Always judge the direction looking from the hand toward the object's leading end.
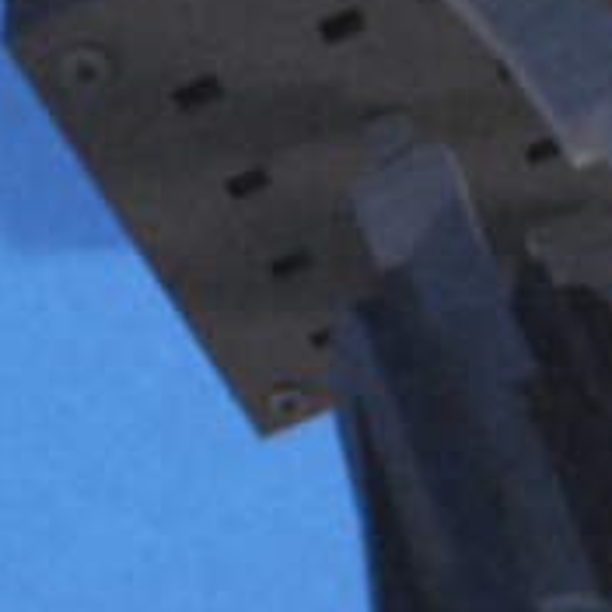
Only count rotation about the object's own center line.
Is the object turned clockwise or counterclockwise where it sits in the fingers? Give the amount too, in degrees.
counterclockwise, 32 degrees

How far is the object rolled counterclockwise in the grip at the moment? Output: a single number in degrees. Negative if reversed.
+32
